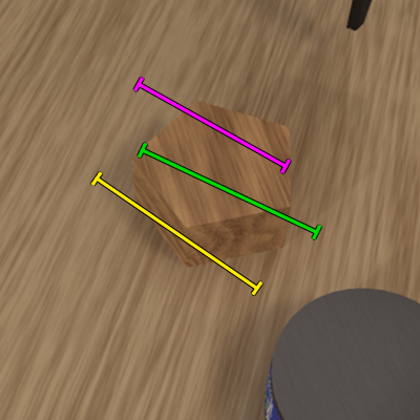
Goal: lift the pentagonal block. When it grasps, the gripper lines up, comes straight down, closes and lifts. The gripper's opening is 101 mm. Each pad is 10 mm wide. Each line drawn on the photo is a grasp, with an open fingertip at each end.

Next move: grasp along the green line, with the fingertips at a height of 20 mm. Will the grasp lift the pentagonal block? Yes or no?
Yes
